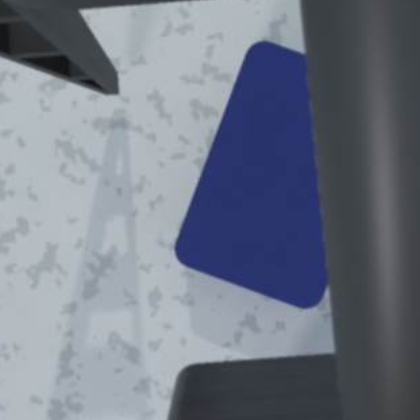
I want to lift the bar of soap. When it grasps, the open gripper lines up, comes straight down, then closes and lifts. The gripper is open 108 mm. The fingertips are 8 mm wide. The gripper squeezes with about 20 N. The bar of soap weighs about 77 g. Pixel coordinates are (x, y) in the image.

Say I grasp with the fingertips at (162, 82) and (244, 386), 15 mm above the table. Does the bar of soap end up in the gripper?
No.
